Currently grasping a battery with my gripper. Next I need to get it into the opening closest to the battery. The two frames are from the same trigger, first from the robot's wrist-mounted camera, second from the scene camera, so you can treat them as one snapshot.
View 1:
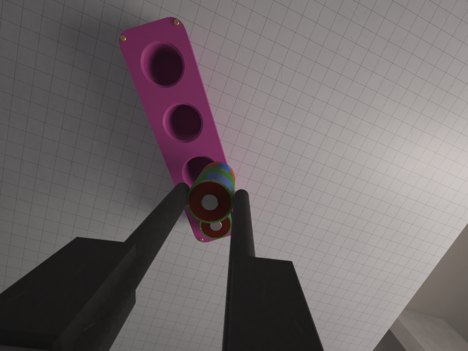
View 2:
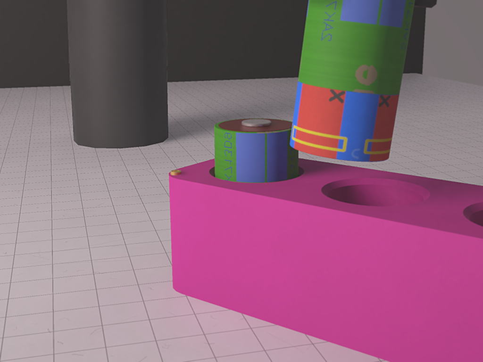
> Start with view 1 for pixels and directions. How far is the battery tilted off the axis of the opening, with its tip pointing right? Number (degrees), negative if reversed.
+7

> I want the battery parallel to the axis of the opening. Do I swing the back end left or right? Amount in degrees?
7 degrees right

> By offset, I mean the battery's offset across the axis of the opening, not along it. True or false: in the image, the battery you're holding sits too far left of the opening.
False

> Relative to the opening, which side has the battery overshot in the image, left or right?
Right

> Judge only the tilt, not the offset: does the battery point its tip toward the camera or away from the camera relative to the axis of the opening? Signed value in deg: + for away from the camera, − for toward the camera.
+2
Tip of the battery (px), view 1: (218, 178)
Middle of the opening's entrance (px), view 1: (200, 173)
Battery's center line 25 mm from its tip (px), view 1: (215, 186)
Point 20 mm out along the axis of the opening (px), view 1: (199, 179)
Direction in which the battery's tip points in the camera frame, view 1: [0.02, -0.25, 0.97]
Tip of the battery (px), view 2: (338, 151)
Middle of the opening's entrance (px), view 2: (374, 191)
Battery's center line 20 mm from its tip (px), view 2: (347, 91)
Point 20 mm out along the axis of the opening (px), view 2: (377, 135)
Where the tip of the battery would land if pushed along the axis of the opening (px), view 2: (337, 199)
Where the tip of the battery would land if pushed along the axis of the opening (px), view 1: (217, 173)

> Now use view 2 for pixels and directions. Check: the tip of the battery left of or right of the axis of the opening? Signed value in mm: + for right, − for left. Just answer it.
-12.6

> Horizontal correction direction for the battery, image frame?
right
